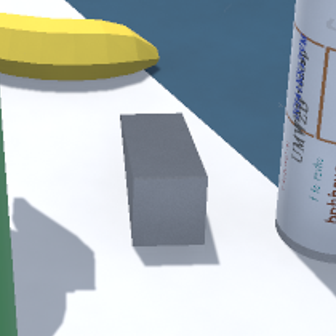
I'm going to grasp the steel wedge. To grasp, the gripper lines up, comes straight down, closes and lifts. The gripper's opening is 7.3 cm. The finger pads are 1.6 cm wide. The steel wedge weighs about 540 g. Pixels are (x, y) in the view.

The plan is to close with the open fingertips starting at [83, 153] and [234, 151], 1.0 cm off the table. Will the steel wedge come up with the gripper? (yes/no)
yes
